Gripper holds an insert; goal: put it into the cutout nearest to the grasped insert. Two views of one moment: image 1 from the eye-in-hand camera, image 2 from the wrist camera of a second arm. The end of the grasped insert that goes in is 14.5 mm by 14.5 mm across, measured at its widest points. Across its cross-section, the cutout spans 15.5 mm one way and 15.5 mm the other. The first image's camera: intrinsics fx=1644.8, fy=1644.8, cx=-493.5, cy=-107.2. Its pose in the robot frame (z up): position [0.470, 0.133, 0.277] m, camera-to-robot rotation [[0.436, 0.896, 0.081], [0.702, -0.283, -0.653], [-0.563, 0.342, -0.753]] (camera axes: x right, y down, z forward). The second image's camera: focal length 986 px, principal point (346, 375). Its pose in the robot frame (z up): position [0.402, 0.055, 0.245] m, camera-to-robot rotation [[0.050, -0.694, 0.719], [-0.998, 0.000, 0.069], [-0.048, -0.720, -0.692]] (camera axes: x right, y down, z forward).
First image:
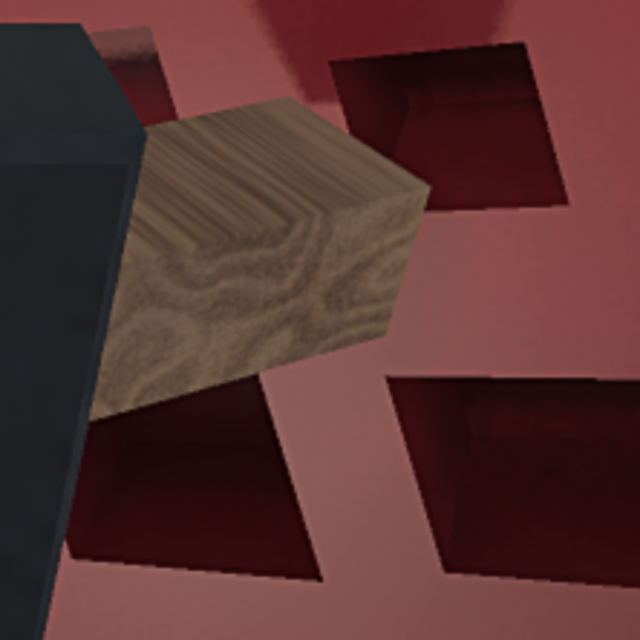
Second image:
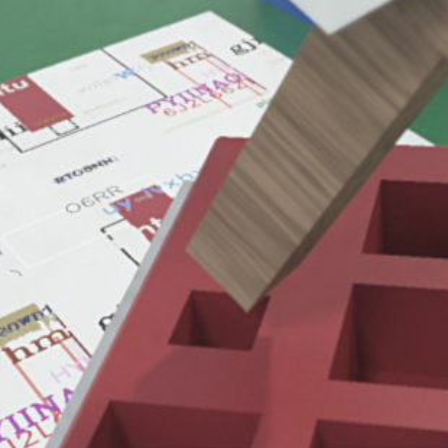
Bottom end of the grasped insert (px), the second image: (243, 257)
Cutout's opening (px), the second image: (220, 319)
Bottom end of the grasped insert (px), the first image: (335, 213)
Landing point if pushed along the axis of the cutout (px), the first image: (365, 133)
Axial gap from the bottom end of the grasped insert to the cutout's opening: 14.8 mm
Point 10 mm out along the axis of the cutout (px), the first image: (429, 185)
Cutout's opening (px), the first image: (445, 131)
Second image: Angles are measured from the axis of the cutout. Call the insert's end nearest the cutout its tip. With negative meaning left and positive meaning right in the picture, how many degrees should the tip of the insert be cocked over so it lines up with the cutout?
22°
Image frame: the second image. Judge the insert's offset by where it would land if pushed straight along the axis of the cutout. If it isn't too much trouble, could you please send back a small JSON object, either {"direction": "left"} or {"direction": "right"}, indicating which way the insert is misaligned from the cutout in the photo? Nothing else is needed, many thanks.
{"direction": "right"}
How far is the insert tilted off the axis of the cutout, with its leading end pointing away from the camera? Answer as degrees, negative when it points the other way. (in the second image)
27
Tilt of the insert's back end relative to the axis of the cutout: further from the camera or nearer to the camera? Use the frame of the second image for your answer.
Nearer
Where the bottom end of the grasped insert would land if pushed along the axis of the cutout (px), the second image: (253, 323)
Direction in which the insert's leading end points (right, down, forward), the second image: [-0.41, 0.37, 0.84]
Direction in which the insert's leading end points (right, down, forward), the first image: [0.93, -0.12, 0.34]
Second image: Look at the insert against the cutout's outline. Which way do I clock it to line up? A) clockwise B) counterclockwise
B
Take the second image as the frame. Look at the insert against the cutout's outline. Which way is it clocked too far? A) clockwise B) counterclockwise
A
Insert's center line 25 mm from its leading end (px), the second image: (297, 179)
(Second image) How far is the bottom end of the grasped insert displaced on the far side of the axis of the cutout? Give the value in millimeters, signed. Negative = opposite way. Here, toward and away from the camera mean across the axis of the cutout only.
-2.6
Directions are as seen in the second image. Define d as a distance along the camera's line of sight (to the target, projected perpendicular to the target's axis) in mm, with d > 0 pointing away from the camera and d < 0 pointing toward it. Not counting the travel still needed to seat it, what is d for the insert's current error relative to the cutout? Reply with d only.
-2.6
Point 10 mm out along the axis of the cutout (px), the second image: (212, 276)
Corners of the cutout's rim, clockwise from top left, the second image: (191, 289), (271, 295), (251, 351), (166, 344)
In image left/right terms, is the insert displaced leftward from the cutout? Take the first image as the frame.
Yes
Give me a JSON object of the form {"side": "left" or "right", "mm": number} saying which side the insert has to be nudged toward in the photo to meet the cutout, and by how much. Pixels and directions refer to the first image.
{"side": "right", "mm": 5.8}
